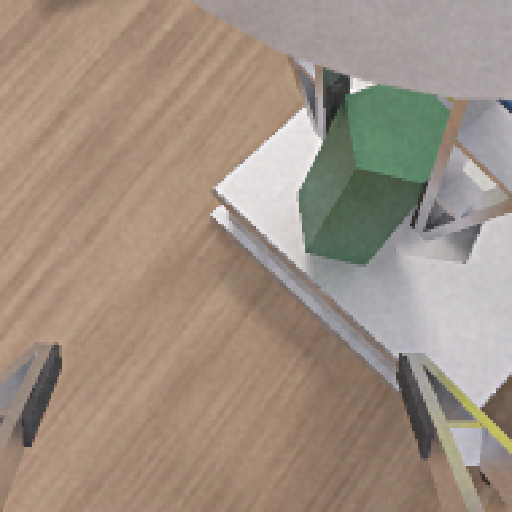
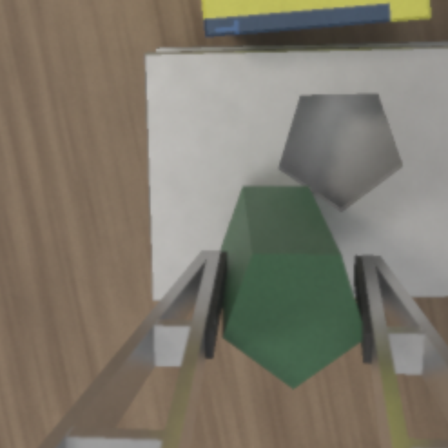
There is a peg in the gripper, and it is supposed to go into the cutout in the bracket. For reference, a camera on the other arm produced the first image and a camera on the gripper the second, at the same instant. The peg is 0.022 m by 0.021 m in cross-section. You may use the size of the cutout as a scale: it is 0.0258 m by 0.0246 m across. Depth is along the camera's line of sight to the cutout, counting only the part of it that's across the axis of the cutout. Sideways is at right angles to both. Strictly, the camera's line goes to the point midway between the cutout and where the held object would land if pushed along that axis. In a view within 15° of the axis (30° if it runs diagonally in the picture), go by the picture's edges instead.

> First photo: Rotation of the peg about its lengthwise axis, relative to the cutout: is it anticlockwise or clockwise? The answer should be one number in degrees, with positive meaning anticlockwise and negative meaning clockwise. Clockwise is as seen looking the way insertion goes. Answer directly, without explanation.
-3
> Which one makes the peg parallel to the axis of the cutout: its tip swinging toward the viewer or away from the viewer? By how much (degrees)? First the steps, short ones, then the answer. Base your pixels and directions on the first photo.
If it were straight, the peg would be seen about 23° from end-on
It's seen about 22° from end-on
Its tail end leans 23 - 22 = 1° toward the viewer, so its tip points away from the viewer
Answer: Toward, 1°
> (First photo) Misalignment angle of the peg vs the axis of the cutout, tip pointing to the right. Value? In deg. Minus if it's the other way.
-5
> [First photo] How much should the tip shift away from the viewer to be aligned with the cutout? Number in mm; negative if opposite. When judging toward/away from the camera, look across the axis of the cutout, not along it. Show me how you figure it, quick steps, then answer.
Tip at (342, 220), cutout at (435, 213)
Gap along the axis ≈ 1.1 mm
Pushed straight in, it lands at (341, 222)
Its miss has a component of 47.7 px toward the viewer
Scale that way ≈ 4.05 px/mm
Offset = 47.7 / 4.05 = 11.8 mm
Answer: 11.8
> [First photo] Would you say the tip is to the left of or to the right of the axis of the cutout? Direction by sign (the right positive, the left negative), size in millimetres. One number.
-18.4
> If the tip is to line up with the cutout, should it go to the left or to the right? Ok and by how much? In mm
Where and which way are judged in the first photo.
Right, 18.4 mm
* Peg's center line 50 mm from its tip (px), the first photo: (399, 132)
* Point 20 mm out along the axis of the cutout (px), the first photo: (456, 177)
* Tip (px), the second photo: (274, 231)
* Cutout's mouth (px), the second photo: (340, 147)
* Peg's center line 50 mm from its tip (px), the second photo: (294, 311)
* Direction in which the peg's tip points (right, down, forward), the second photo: [-0.06, -0.05, 1.00]
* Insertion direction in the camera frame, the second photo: [0.03, -0.06, 1.00]
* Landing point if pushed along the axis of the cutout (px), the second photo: (274, 229)
